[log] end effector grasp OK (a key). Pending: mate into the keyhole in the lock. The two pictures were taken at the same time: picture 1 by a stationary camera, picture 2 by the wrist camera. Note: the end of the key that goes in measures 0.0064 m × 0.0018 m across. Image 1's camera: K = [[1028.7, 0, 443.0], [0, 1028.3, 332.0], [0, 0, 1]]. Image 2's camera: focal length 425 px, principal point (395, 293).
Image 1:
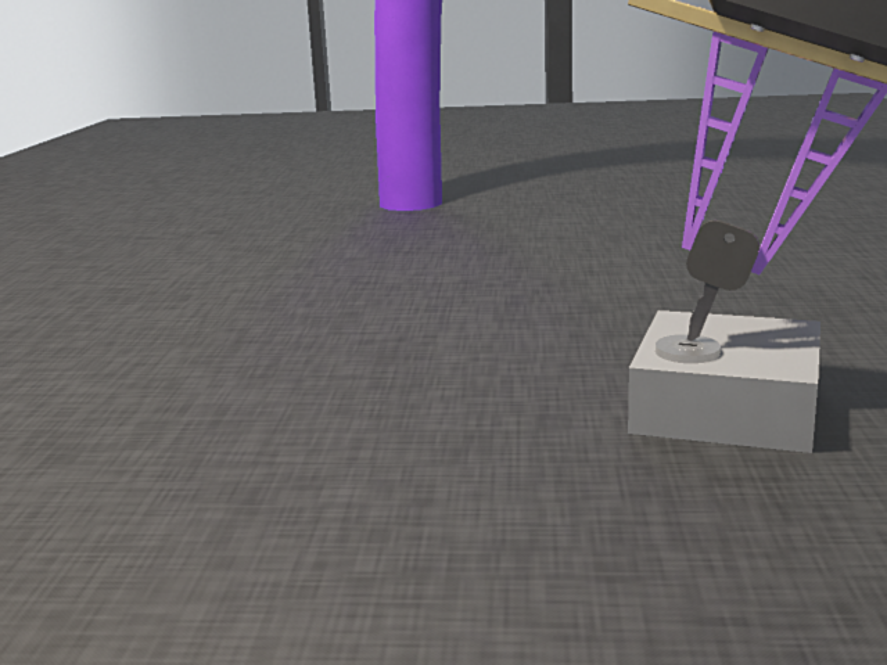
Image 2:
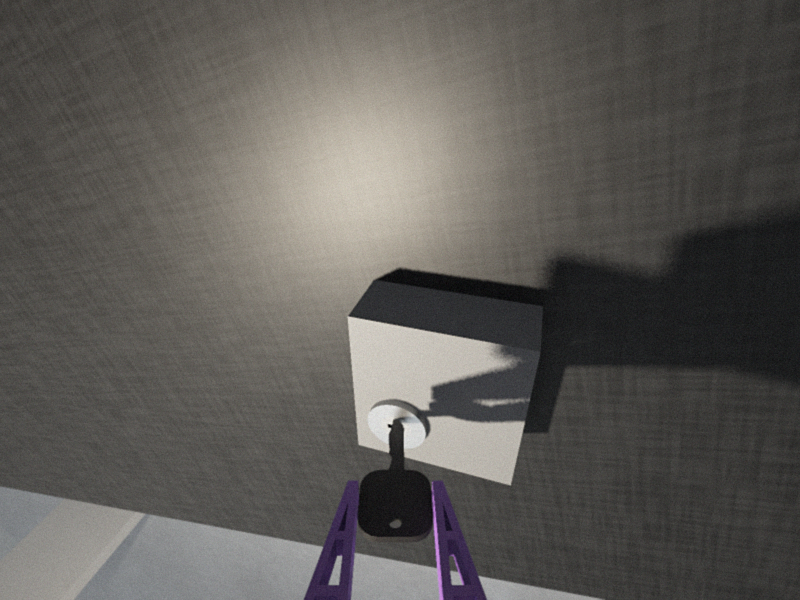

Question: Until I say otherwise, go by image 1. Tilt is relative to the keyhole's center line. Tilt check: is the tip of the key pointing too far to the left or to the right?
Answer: left

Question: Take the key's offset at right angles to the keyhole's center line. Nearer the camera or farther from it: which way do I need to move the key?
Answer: Nearer the camera.
